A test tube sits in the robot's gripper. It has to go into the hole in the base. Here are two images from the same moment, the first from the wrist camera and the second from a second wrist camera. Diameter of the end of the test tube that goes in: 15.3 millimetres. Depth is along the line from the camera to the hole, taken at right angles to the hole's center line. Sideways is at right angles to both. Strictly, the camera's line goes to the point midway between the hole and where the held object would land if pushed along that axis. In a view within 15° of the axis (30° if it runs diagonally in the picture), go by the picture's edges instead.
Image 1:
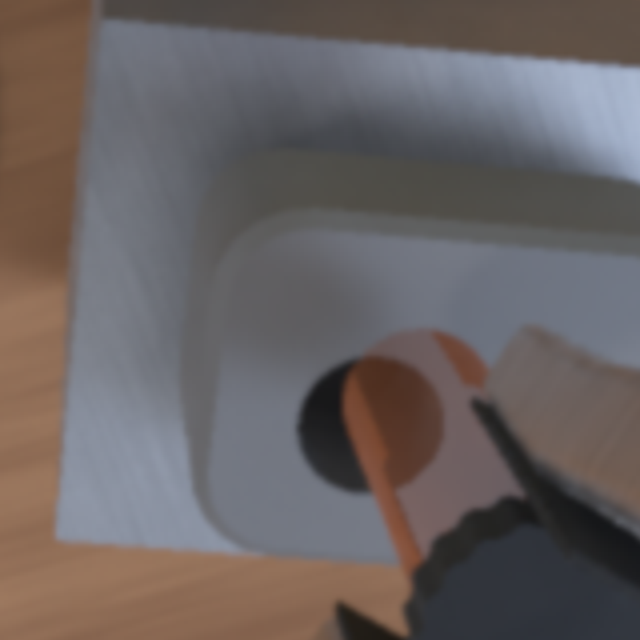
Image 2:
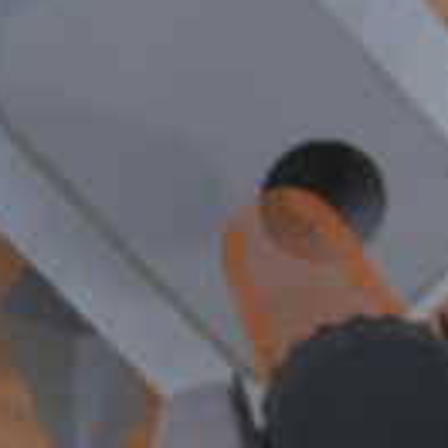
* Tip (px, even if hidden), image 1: (417, 398)
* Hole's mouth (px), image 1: (370, 426)
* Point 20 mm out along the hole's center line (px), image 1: (401, 502)
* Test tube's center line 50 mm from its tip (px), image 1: (525, 601)
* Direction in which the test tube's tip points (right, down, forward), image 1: [-0.02, -0.21, 0.98]
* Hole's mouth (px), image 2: (323, 201)
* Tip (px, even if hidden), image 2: (282, 248)
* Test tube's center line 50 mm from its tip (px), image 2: (364, 407)
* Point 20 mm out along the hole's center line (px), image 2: (357, 235)
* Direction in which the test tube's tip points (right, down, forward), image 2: [-0.02, -0.21, 0.98]
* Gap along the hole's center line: 10.8 mm
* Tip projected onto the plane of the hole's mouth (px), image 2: (267, 229)
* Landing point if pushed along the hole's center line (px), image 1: (399, 362)

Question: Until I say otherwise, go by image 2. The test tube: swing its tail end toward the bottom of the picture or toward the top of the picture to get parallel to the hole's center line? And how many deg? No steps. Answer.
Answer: Up, 3°

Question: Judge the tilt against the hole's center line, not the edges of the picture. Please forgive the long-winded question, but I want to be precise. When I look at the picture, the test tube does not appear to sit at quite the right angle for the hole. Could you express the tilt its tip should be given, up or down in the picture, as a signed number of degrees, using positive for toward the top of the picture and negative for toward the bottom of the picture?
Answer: -3°

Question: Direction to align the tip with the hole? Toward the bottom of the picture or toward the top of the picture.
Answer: Up

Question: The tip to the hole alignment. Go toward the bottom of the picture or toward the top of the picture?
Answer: Up

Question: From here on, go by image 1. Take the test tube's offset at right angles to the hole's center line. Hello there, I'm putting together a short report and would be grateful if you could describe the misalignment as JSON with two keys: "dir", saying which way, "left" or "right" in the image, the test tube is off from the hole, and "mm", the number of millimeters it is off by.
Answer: {"dir": "right", "mm": 5.6}

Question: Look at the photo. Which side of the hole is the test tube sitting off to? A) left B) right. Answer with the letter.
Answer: B
